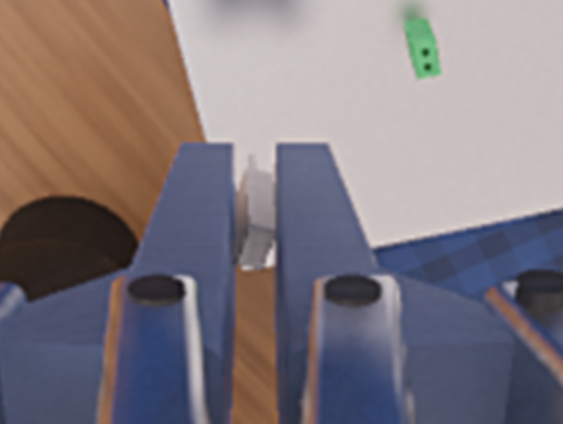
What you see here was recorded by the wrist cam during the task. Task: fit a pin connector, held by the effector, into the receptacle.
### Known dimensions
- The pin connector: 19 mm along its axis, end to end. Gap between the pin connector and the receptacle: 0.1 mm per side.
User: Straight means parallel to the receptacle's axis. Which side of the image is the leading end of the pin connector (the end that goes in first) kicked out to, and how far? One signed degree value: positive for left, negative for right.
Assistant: 2°

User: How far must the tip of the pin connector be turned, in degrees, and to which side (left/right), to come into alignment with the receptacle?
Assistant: 2 degrees, right

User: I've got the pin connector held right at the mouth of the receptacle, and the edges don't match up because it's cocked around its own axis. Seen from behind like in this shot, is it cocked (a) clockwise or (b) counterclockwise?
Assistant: a

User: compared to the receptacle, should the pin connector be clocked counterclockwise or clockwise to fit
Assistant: counterclockwise

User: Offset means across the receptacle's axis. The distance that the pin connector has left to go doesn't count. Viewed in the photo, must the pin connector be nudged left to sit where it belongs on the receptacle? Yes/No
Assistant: No

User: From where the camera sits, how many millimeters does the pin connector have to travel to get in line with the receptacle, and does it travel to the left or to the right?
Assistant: 27.4 mm, to the right

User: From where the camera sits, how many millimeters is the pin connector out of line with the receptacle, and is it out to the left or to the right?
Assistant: 27.4 mm, to the left
